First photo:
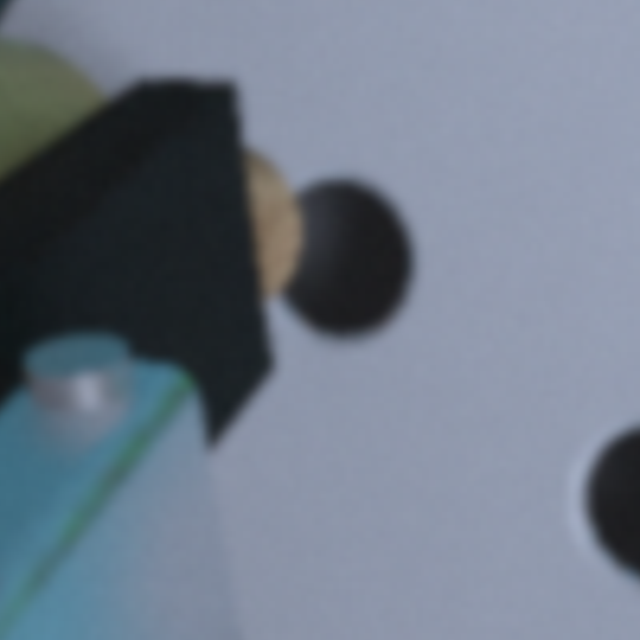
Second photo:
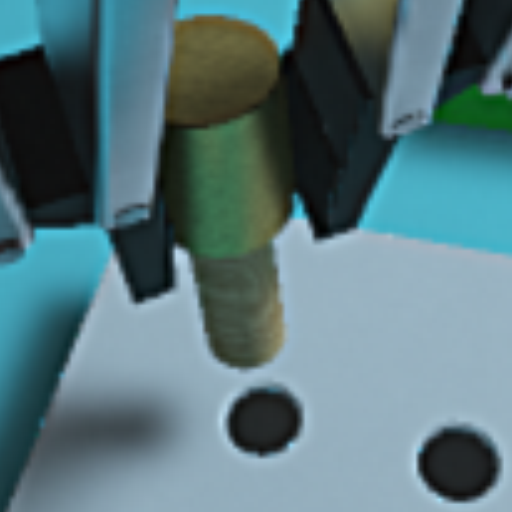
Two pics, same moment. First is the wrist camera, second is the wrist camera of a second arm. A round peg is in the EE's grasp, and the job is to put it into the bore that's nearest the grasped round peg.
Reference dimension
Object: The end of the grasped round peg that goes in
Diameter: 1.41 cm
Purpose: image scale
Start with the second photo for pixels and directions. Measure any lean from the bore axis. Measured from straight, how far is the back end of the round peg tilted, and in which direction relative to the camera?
3°, away from the camera
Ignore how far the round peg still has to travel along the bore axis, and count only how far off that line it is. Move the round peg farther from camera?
No
